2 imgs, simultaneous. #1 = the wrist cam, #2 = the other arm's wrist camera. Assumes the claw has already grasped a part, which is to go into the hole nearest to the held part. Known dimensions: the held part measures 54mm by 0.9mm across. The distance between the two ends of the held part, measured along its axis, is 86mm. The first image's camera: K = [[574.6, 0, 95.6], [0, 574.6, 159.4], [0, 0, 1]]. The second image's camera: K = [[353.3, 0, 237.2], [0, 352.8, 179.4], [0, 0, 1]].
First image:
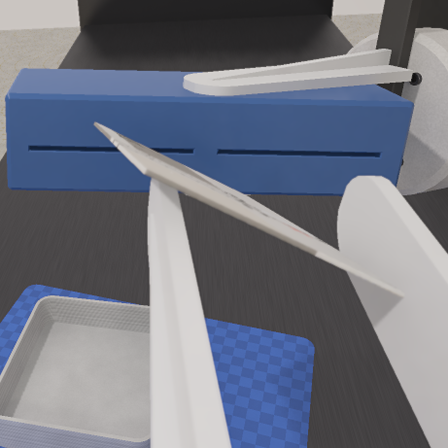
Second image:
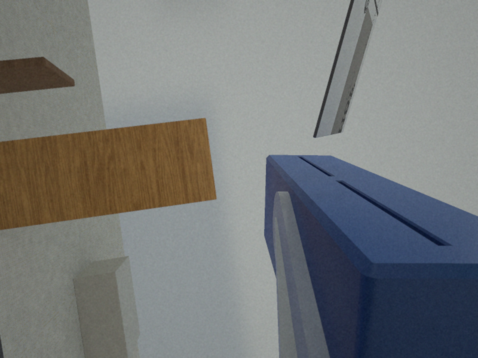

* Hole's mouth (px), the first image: [111, 150]
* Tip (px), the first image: [172, 160]
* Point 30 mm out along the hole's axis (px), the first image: [115, 185]
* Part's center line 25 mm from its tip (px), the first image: [193, 175]
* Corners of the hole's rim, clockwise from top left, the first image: [31, 146], [191, 149], [191, 153], [31, 150]
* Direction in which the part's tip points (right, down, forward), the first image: [-0.10, -0.15, 0.98]
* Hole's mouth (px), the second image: [312, 164]
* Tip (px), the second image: [330, 134]
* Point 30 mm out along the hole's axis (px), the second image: [316, 88]
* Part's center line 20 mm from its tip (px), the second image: [347, 76]
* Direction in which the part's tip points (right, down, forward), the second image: [-0.21, 0.94, 0.26]
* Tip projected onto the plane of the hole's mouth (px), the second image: [328, 171]
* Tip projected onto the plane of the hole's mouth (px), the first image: [166, 147]

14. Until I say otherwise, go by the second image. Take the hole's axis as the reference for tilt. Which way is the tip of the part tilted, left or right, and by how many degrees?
Left, 12 degrees

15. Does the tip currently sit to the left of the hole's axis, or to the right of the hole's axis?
Right

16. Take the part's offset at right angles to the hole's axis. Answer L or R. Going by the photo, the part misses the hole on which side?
R

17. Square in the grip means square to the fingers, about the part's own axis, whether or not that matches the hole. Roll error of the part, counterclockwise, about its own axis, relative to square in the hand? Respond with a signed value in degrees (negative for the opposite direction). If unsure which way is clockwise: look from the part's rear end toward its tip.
-25

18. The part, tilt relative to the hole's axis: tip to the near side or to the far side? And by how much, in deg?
Far side, 2°

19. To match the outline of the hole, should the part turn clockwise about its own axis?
No

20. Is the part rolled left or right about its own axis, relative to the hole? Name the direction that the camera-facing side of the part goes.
Left

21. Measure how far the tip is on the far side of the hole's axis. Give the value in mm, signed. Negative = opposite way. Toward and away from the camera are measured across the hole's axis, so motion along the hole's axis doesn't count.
-17.3
